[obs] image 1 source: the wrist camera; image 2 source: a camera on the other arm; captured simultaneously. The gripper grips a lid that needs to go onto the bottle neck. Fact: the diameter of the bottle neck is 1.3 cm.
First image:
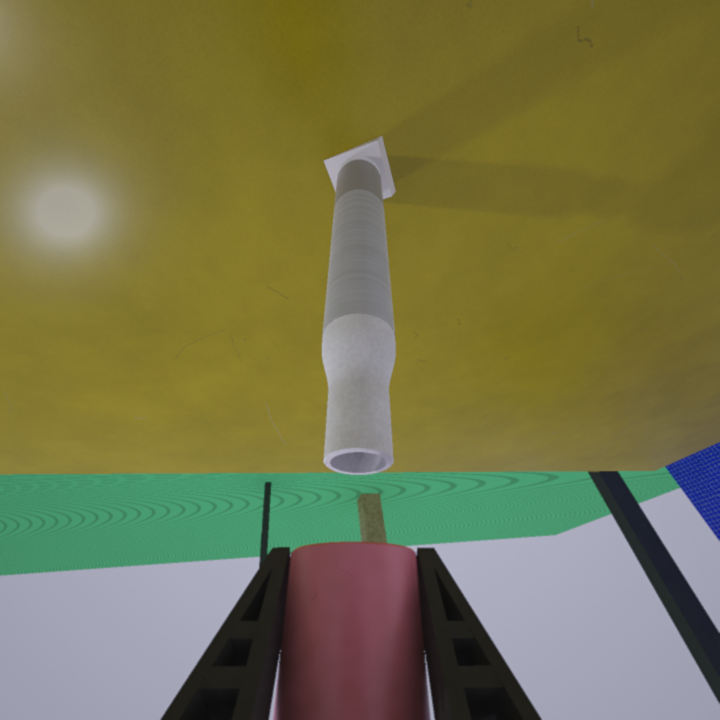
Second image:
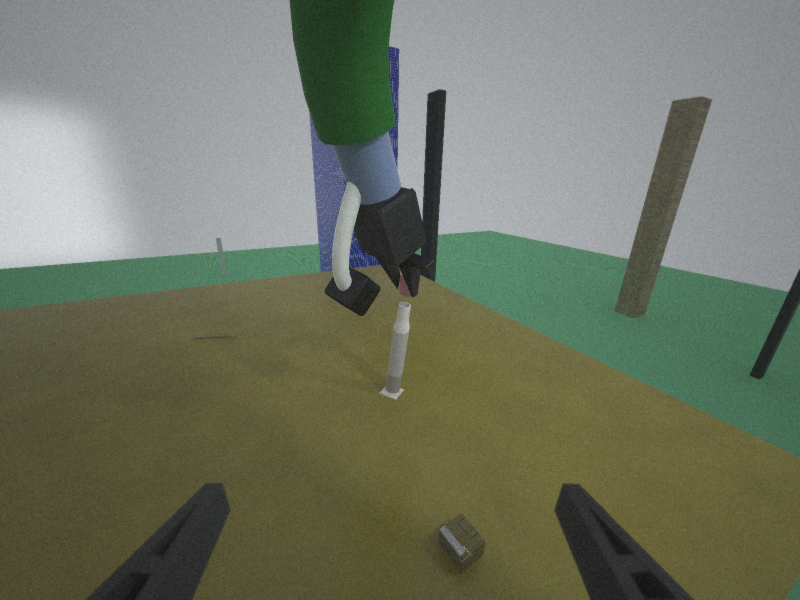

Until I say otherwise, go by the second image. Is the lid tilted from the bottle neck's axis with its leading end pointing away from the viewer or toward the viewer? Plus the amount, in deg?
0.0°
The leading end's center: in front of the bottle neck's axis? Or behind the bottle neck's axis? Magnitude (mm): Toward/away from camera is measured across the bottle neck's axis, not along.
In front, 1 mm
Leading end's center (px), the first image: (353, 552)
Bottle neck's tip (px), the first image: (358, 463)
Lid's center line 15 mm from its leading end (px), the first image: (352, 682)
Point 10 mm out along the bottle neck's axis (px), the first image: (358, 521)
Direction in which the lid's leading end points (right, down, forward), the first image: [0.00, -0.79, 0.61]
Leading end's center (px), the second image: (407, 292)
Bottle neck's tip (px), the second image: (404, 304)
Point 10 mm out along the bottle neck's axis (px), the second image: (406, 296)
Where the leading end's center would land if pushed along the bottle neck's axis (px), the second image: (405, 305)
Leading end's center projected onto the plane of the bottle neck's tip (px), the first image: (354, 463)
